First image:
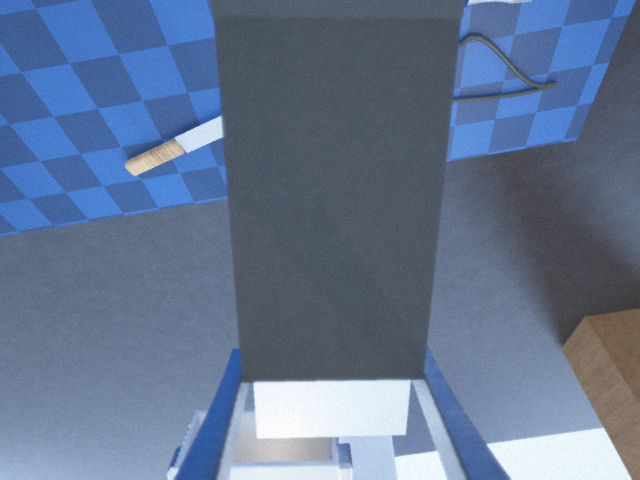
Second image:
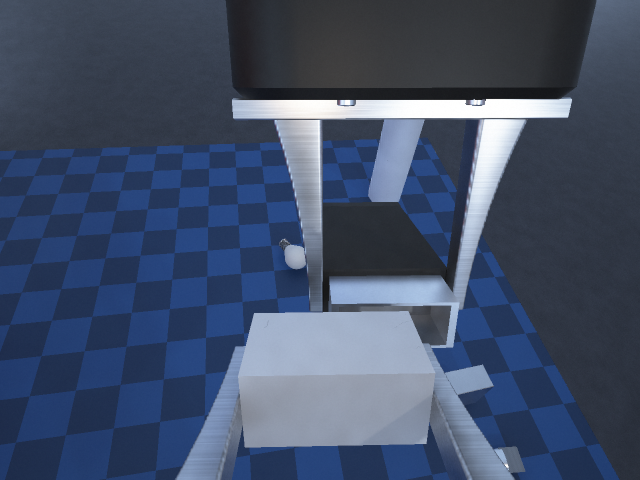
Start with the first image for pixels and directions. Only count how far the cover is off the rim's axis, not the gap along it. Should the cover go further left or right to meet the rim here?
right
